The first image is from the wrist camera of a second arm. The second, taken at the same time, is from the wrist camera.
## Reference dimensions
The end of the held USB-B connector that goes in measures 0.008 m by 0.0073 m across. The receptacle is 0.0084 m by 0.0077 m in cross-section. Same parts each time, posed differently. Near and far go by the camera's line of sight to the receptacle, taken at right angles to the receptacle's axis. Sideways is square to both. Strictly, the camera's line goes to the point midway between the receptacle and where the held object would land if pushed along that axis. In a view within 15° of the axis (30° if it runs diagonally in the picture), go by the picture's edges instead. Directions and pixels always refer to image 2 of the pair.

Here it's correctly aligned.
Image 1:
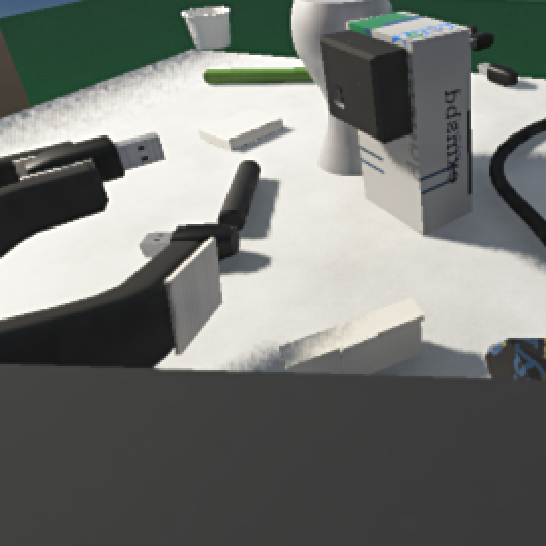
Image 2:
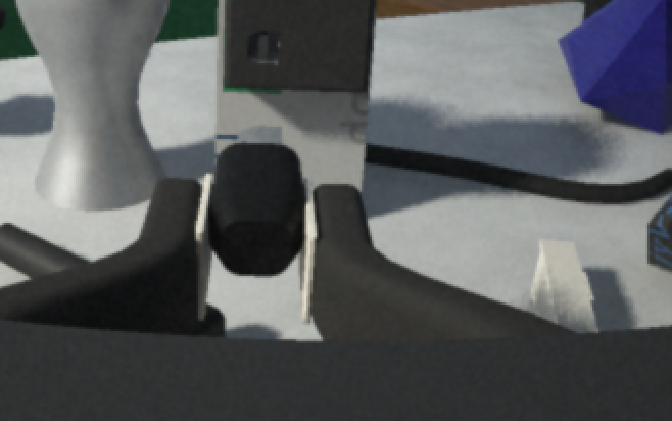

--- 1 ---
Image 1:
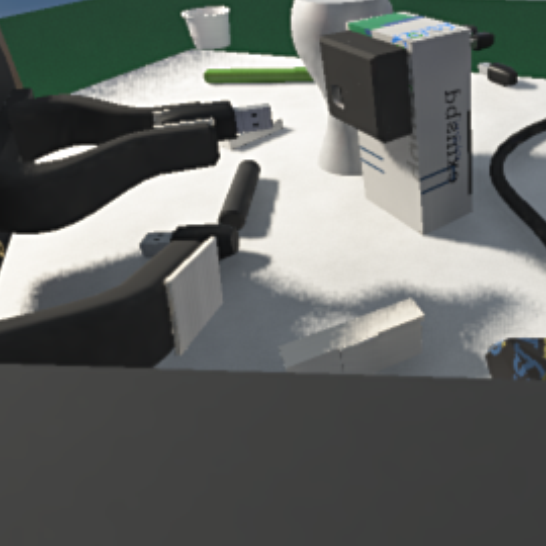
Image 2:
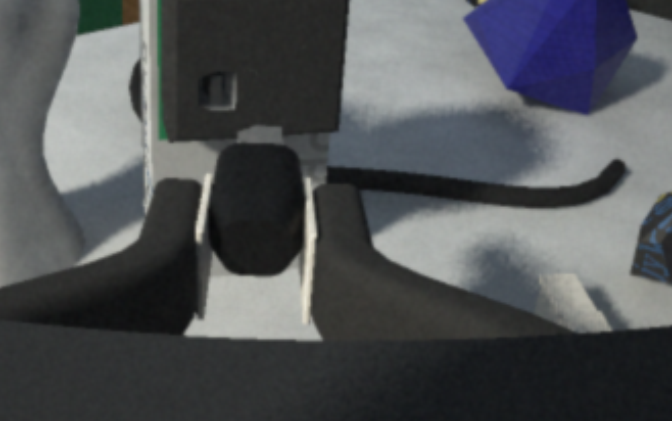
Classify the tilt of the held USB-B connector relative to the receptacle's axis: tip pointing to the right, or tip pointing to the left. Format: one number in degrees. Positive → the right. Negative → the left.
11

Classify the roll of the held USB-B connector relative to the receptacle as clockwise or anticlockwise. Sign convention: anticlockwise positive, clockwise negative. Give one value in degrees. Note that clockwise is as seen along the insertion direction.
0
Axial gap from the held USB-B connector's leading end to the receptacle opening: 27.9 mm

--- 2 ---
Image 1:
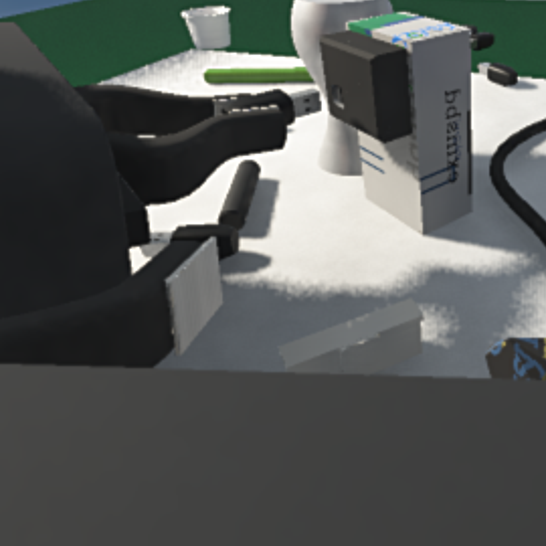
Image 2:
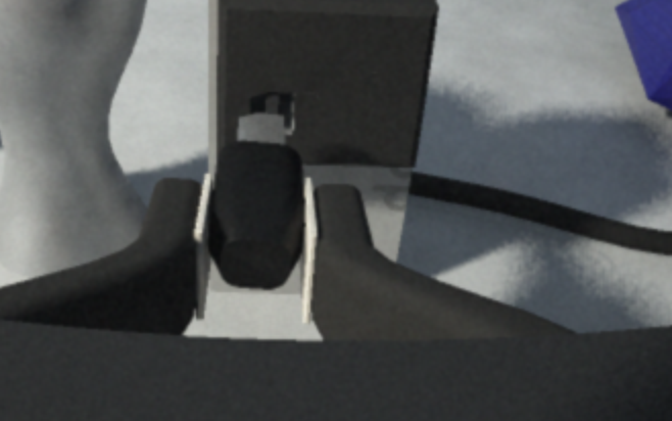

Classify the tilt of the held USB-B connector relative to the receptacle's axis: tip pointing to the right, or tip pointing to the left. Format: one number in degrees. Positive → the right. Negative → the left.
0

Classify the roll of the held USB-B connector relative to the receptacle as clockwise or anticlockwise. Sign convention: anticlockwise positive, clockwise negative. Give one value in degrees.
-4

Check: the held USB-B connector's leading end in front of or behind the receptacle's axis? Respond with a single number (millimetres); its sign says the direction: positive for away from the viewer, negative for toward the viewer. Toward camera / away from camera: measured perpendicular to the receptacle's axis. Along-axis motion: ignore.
-0.4
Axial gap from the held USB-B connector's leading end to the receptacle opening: 7.7 mm
